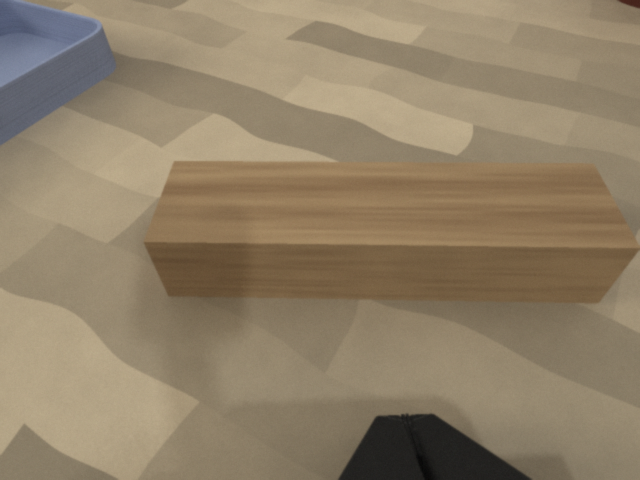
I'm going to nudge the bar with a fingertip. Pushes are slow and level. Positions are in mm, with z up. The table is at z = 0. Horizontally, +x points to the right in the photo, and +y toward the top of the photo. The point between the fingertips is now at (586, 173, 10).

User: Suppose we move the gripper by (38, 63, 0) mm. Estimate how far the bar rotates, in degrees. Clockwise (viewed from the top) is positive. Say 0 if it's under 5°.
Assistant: -14
